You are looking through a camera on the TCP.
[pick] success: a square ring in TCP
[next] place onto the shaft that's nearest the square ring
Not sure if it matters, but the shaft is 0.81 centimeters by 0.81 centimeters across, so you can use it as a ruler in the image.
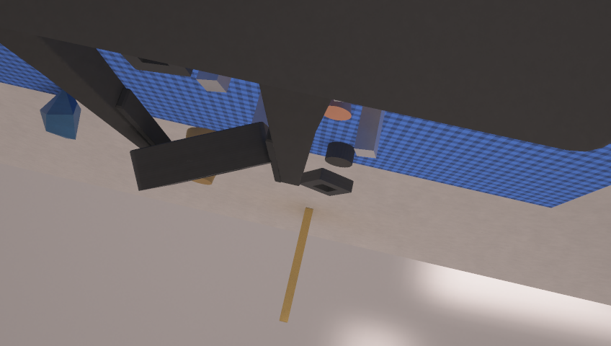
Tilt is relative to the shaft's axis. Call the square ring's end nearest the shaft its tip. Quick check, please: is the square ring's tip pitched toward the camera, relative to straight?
Yes
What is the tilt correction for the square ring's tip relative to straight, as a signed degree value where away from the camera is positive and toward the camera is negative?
+11.3°
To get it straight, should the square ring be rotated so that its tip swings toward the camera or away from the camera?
Away from the camera
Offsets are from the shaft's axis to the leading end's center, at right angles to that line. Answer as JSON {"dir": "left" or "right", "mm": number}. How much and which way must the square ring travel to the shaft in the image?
{"dir": "left", "mm": 4.8}
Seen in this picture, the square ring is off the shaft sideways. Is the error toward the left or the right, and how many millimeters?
Toward the right, 4.8 mm
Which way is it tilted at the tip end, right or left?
left
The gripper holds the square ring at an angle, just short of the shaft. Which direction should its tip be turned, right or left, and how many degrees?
Right, 29.5 degrees
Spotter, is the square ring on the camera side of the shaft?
Yes
